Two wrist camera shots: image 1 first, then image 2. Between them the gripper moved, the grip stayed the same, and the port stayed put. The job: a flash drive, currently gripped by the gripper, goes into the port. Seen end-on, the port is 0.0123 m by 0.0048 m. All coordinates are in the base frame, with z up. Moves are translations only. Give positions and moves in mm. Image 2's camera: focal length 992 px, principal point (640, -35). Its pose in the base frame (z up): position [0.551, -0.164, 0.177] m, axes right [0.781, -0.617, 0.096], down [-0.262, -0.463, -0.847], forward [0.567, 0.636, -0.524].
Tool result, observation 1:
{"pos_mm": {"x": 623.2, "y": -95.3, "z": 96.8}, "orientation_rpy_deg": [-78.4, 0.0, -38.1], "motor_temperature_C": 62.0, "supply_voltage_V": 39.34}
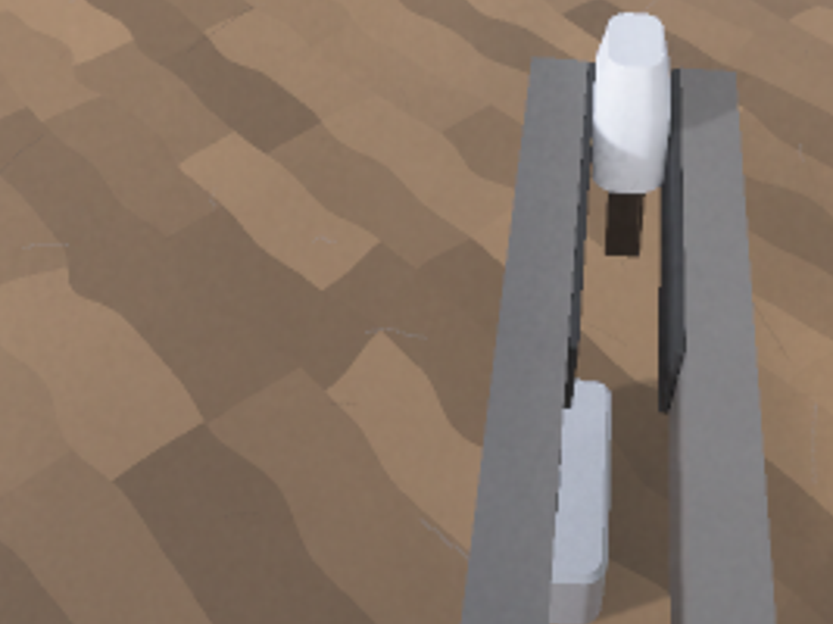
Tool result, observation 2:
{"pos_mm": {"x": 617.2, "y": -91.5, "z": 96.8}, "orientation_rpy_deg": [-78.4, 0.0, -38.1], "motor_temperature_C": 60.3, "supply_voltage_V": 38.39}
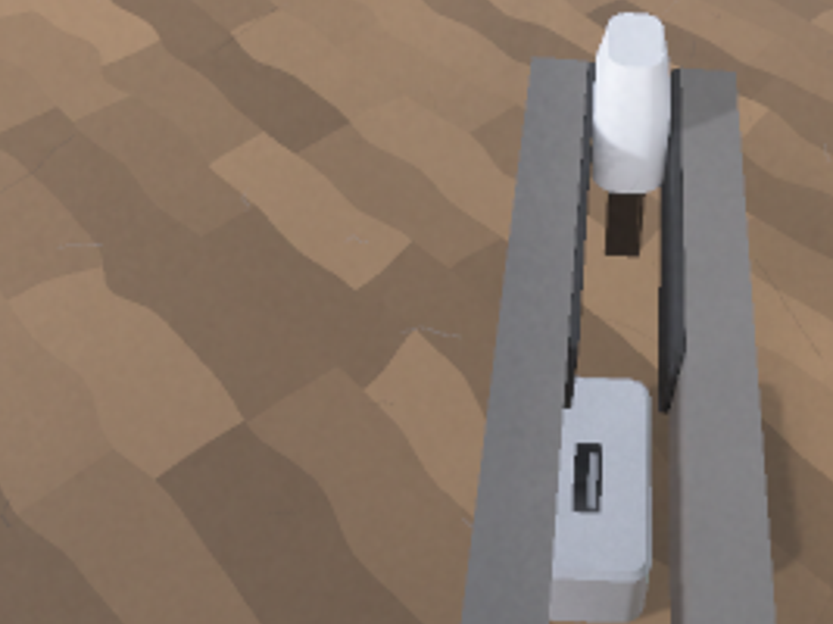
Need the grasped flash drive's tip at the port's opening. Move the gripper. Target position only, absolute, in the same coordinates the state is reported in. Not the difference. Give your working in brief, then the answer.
Now at {"x": 617.2, "y": -91.5, "z": 96.8}
Move by {"x": 3.0, "y": 4.2, "z": -66.4}
x: 617.2 + 3.0 = 620.2
y: -91.5 + 4.2 = -87.3
z: 96.8 - 66.4 = 30.4
Answer: {"x": 620.2, "y": -87.3, "z": 30.4}

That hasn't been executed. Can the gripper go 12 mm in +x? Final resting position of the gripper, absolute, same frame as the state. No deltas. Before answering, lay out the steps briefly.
Now at {"x": 617.2, "y": -91.5, "z": 96.8}
Move by {"x": 12.0, "y": 0.0, "z": 0.0}
x: 617.2 + 12.0 = 629.2
y: -91.5 + 0.0 = -91.5
z: 96.8 + 0.0 = 96.8
Answer: {"x": 629.2, "y": -91.5, "z": 96.8}
